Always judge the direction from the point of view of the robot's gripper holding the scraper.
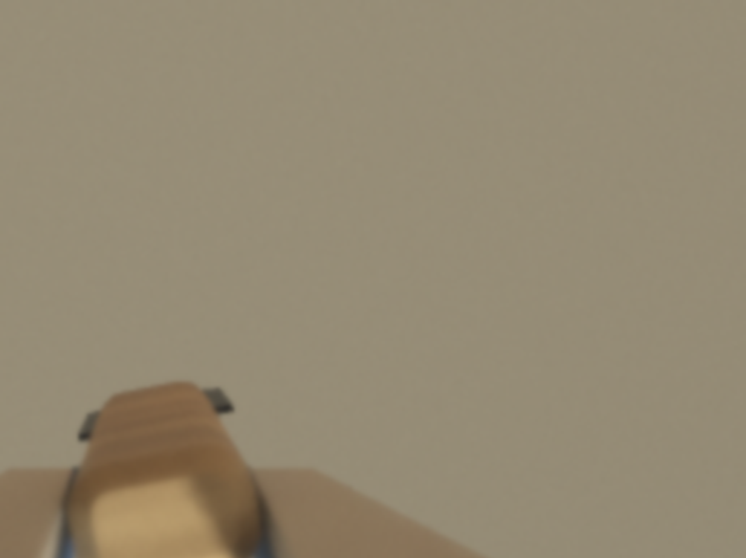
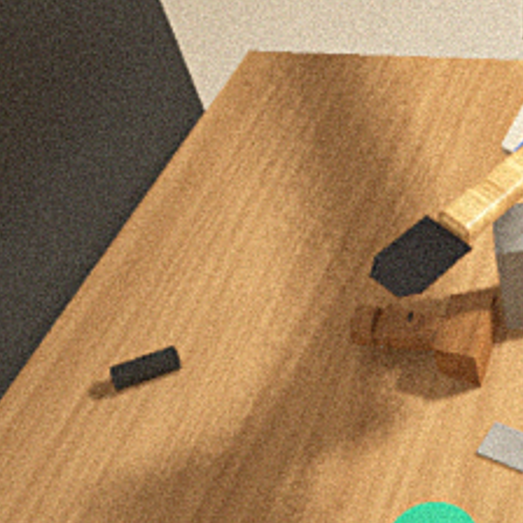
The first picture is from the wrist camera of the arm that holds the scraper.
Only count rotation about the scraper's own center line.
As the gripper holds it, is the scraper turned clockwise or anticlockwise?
Anticlockwise
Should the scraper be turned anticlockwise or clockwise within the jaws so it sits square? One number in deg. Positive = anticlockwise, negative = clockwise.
-11
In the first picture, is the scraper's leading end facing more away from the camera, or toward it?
Away
